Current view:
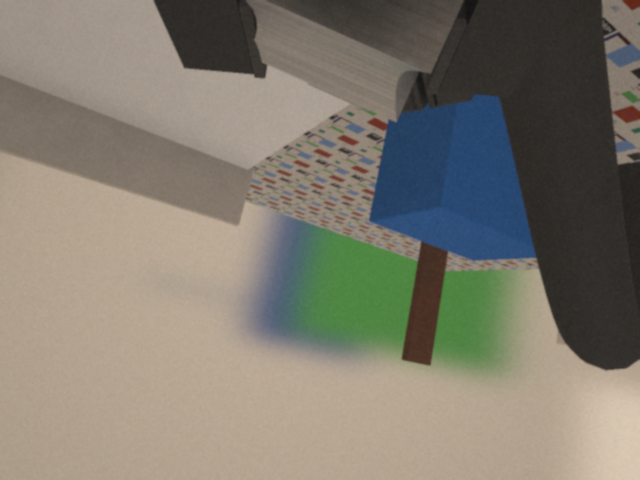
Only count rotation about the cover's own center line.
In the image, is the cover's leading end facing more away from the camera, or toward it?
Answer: away
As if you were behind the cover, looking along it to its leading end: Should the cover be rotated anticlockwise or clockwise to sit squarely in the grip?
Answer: anticlockwise
